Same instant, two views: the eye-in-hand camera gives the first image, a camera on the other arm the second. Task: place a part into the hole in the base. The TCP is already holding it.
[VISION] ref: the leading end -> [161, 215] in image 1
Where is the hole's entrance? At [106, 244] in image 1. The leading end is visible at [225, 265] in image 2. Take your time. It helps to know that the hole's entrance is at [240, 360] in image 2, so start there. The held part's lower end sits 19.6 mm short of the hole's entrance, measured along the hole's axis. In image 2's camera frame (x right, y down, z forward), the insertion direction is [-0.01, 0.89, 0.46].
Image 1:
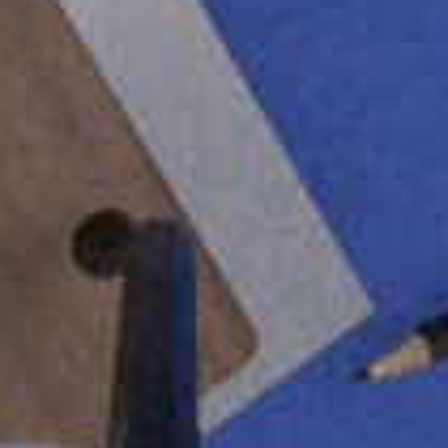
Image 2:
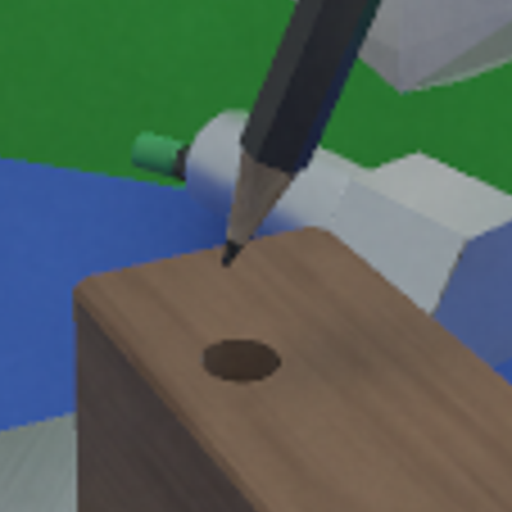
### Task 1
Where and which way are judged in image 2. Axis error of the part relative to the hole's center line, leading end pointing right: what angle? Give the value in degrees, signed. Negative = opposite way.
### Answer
-20
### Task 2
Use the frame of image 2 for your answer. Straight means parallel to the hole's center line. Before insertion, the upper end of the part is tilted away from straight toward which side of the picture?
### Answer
Right
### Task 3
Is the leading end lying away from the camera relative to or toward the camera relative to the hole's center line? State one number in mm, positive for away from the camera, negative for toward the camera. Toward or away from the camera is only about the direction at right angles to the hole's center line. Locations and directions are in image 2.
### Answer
-9
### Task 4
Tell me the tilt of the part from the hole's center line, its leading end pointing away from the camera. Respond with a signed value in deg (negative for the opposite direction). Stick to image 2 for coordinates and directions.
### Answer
-2
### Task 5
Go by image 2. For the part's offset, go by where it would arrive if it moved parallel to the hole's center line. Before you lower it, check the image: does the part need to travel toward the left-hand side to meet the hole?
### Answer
No
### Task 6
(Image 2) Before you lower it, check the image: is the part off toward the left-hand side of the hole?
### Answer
Yes
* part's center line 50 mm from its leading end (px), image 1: [156, 340]
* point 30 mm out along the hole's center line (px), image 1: [171, 298]
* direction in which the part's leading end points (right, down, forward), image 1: [0.01, -0.20, 0.98]
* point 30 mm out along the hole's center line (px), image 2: [247, 159]
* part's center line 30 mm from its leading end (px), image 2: [317, 53]
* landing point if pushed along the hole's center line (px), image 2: [220, 396]
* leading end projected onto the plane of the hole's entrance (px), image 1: [119, 185]
